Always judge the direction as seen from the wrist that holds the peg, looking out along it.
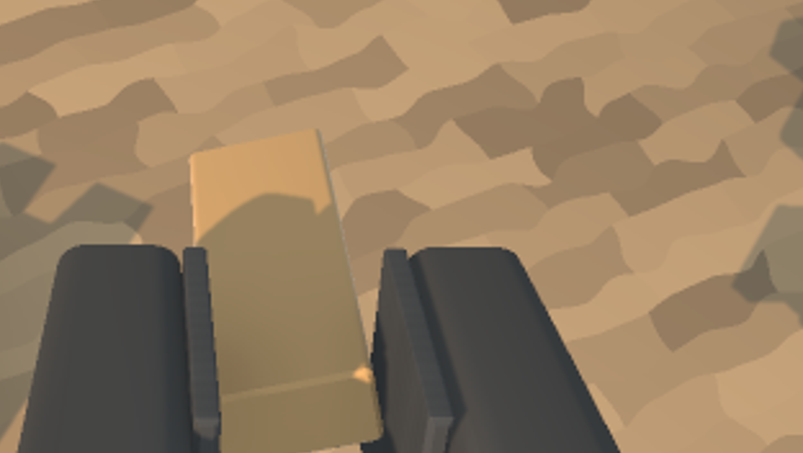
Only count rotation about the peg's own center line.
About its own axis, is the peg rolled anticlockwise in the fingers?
yes
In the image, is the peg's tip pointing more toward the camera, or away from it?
away
